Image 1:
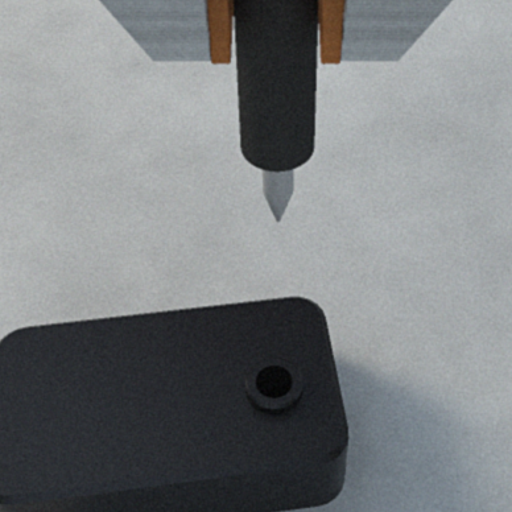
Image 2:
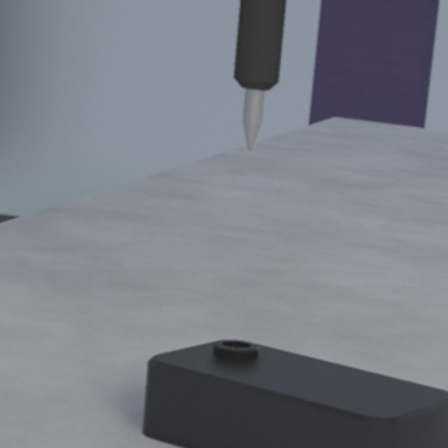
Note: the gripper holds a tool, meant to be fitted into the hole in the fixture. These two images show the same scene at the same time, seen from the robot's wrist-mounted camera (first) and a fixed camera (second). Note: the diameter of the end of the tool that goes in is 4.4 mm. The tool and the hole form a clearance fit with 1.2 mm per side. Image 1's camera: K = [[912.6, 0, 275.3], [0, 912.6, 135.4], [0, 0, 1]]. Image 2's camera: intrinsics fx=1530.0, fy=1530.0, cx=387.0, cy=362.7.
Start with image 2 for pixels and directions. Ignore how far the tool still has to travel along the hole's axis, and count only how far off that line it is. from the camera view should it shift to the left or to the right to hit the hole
to the right
